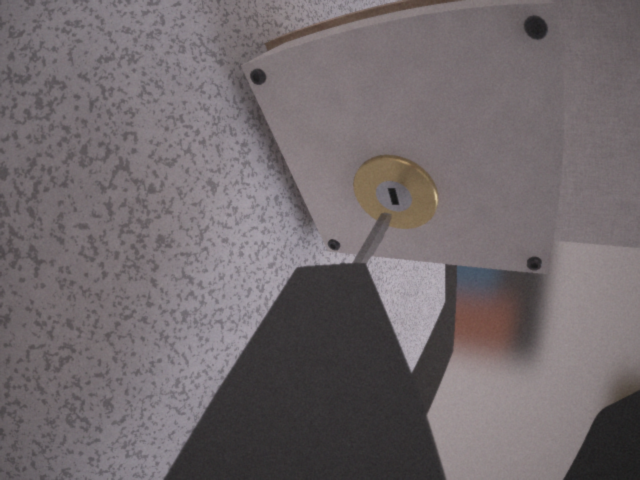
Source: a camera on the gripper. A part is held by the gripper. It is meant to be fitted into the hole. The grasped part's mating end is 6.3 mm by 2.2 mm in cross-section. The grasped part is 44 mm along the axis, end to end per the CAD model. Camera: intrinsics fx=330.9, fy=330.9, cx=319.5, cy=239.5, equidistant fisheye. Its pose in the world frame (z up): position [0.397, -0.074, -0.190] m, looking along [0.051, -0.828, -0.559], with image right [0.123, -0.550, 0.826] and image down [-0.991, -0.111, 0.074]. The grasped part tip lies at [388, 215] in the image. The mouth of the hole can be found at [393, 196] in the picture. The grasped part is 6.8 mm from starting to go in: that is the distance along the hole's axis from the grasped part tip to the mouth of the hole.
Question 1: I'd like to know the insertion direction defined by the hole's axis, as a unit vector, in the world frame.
[0.77, -0.64, 0.00]
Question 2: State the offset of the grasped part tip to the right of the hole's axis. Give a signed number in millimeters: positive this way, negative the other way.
1.1
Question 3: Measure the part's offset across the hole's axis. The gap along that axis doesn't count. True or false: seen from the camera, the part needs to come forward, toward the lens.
True
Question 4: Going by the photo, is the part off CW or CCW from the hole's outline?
It's off 12.1° CW.
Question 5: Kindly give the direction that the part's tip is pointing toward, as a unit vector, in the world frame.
[0.77, -0.64, 0.04]
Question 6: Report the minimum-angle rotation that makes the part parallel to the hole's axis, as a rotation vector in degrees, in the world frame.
[1, 2, 0]
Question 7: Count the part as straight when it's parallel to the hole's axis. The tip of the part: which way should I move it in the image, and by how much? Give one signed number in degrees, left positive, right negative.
2.0°
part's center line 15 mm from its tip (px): [369, 249]
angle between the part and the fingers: 25.7 deg
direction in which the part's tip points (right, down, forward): [0.48, -0.68, 0.55]
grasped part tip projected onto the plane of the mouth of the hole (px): [394, 202]
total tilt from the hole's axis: 2.3 deg
